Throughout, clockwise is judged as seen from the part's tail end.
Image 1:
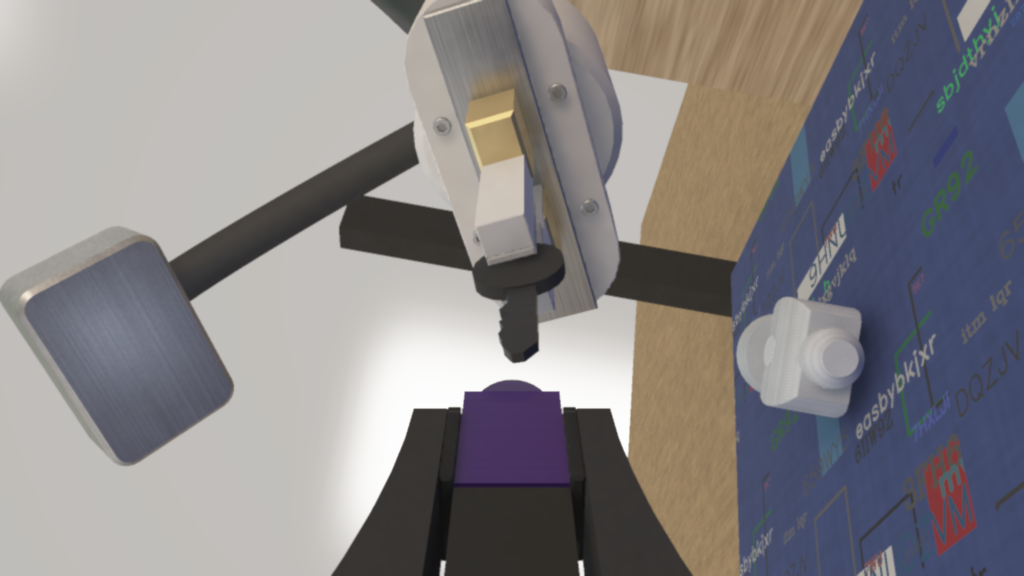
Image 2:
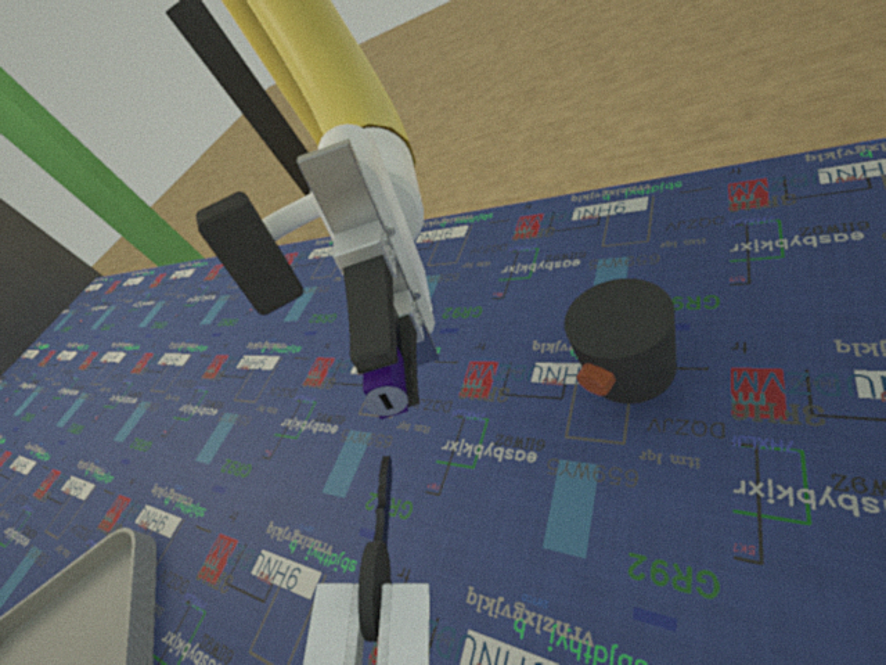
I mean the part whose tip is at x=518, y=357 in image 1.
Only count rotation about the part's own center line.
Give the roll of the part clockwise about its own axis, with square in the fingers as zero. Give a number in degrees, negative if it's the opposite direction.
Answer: -7

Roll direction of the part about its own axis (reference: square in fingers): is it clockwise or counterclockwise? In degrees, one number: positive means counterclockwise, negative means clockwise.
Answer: 7
